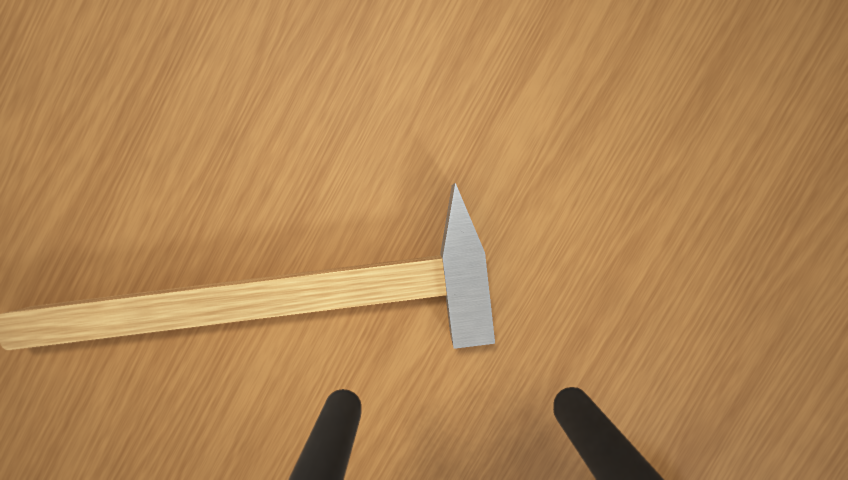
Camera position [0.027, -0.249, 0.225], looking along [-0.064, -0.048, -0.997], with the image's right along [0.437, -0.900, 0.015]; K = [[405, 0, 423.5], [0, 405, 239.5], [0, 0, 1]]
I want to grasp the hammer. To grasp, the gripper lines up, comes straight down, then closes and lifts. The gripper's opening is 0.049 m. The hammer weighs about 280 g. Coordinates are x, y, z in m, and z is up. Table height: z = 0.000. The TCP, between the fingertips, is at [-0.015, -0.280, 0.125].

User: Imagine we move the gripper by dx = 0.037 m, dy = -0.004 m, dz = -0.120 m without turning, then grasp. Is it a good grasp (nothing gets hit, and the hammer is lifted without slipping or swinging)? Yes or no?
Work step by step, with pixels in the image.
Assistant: Open fingertips: [427, 243] and [517, 243]
Their height above the table: 0.005 m
Way in: clear.
The fingers overlap it by 0.017 m from their tips.
They meet a corner or a slope.
That's too steep for friction to hold.
Answer: No

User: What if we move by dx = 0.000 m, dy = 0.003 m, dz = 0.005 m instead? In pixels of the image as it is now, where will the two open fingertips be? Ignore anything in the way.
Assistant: [346, 413] and [548, 411]

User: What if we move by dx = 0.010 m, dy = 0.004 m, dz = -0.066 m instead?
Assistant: [384, 304] and [502, 303]

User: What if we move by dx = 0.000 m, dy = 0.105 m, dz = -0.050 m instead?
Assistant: [120, 222] and [255, 222]

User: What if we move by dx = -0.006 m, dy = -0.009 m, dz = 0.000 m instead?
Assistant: [382, 443] and [572, 440]
